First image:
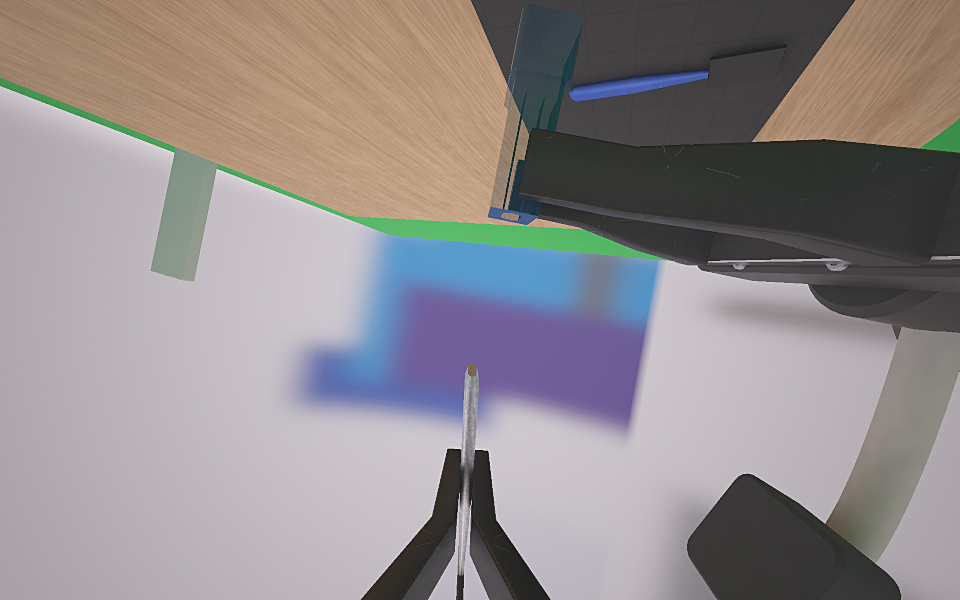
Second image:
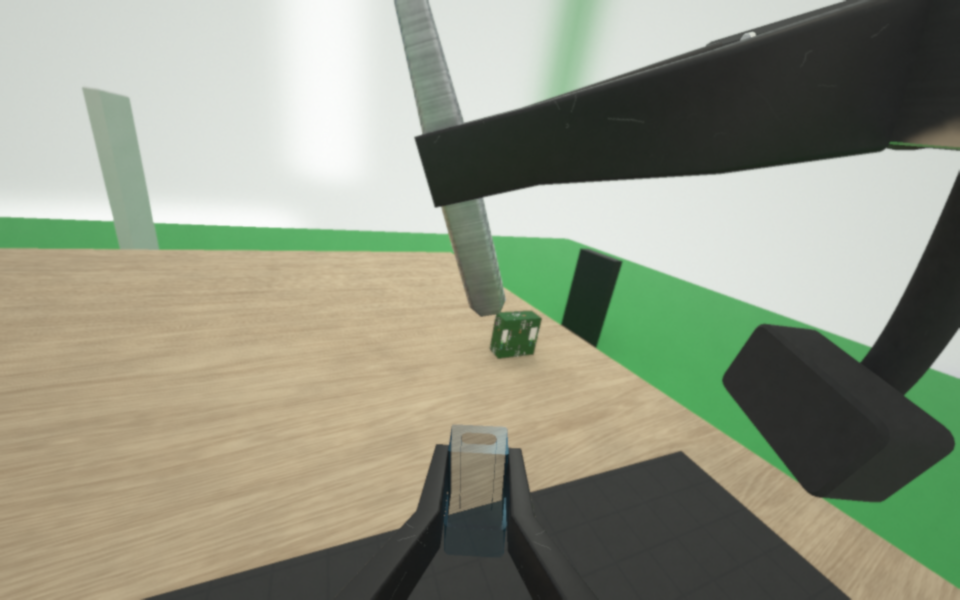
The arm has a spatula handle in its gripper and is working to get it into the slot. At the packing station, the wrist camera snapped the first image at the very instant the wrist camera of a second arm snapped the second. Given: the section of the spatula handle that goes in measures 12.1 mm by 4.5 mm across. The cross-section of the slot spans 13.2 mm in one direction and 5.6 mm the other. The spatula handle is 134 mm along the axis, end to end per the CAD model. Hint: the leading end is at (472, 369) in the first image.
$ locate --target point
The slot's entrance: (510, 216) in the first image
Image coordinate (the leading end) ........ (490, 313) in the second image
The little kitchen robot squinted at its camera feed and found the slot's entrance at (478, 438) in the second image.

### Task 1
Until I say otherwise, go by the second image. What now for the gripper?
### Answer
Swing the spatula handle's back end 15° right and 8° away from the camera, pivoting on its leading end. Move the spatula handle 2 mm left and 3 mm toward the camera. Then push it straight in.
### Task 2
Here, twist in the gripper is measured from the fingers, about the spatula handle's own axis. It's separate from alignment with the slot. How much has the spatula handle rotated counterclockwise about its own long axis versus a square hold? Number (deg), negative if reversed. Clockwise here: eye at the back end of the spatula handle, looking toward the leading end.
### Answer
-2
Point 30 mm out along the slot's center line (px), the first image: (492, 312)
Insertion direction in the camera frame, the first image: [0.19, -0.98, -0.09]
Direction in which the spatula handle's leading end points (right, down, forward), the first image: [0.06, -0.94, -0.35]
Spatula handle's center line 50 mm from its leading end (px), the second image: (448, 149)
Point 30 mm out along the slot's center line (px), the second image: (482, 368)
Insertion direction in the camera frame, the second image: [-0.04, 0.93, 0.36]
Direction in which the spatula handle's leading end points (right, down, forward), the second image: [0.23, 0.86, 0.47]
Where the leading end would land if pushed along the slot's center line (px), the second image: (483, 433)
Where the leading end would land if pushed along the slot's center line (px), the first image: (502, 214)
